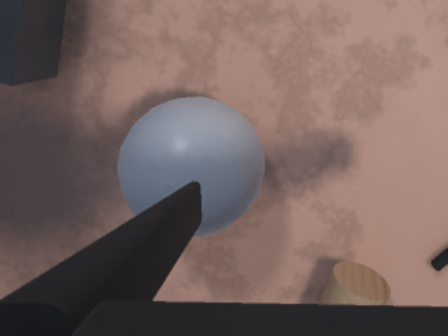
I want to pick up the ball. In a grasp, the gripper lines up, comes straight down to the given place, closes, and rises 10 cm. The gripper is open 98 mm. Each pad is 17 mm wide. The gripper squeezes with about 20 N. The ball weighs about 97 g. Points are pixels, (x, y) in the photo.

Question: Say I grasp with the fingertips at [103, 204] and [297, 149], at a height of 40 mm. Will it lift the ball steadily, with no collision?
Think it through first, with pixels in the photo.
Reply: Way in: clear.
The fingers overlap it by 28 mm from their tips.
Width at the pads: 66 mm
Once gripped, the pads press on it about 10° from head-on.
Weight: about 97 g
Center of mass: [194, 166], 5 mm horizontally from the middle of where it's gripped
The pads can hold that.
Answer: Yes
